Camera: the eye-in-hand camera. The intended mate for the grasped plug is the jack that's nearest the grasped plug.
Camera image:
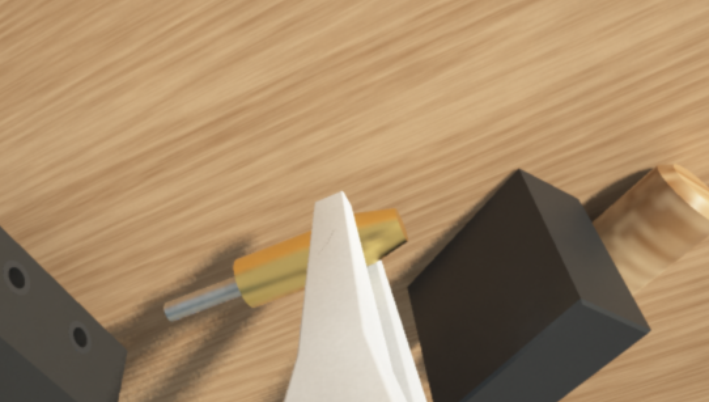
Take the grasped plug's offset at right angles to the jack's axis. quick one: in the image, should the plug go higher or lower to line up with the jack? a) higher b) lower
a

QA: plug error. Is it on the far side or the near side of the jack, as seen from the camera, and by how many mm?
Far side, 3 mm
